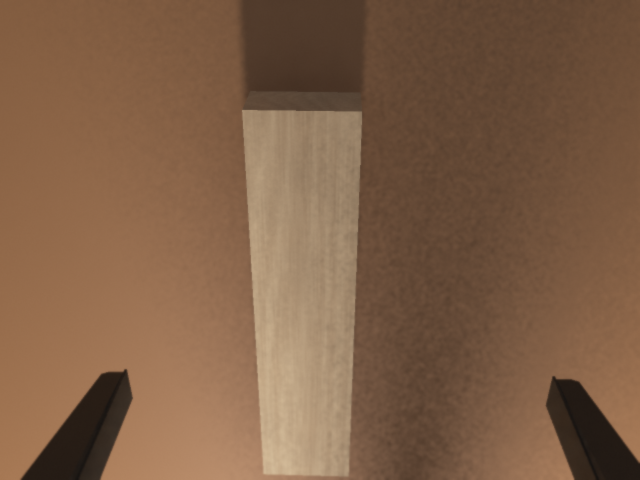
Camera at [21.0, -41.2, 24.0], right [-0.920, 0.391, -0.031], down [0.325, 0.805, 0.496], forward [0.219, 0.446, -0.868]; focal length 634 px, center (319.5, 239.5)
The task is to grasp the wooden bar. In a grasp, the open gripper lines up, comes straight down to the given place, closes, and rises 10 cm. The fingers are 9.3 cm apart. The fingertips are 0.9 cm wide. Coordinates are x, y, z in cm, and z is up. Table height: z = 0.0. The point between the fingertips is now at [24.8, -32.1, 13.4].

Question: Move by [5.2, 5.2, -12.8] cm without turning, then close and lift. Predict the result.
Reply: It's held firmly, and lifts cleanly.

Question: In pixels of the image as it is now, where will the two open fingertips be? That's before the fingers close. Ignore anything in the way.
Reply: [173, 300] and [379, 303]
